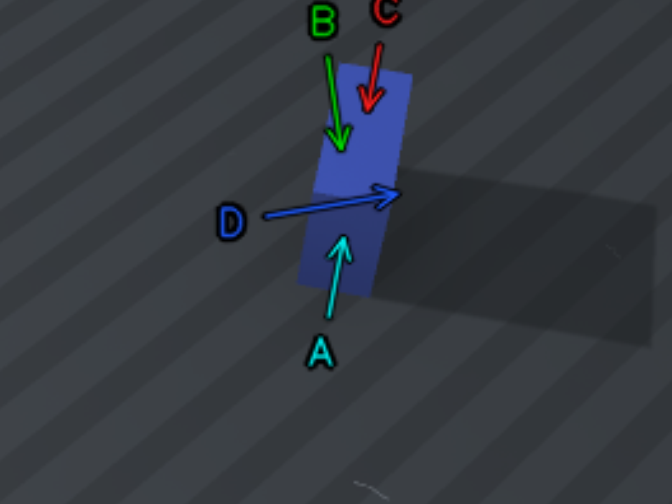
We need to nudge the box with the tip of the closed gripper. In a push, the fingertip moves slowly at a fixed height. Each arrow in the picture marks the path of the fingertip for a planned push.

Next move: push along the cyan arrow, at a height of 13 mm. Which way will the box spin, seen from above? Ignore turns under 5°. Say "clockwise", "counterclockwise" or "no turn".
no turn
